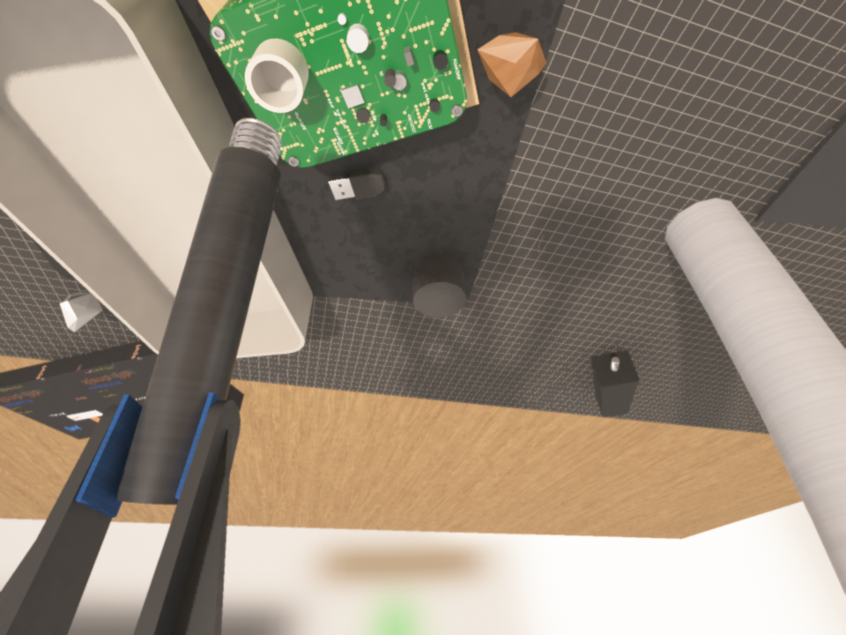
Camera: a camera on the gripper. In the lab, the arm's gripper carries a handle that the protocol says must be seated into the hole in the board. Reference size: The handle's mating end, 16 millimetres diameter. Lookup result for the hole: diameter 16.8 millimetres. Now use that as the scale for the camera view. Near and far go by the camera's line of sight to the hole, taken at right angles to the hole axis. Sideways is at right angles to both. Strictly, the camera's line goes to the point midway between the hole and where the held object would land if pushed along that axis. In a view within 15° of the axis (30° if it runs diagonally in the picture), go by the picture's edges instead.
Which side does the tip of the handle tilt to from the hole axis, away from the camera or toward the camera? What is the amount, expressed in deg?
Toward, 19.2°
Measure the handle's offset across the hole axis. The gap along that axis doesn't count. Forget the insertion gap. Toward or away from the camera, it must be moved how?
Toward the camera
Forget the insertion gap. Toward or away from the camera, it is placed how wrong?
Too far away from the camera
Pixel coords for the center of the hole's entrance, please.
x=274, y=84
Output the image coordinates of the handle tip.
x=259, y=134
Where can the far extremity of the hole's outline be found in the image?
x=266, y=103
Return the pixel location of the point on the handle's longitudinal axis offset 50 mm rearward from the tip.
x=224, y=262
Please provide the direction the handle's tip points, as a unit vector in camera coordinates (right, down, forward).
[0.08, -0.94, 0.34]
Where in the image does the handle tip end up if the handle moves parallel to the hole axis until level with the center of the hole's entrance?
x=273, y=100
